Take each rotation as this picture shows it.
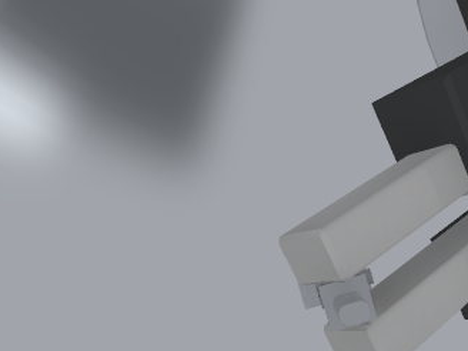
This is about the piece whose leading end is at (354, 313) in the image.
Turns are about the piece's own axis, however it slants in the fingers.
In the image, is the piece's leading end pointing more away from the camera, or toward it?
toward

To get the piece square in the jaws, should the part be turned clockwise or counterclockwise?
counterclockwise
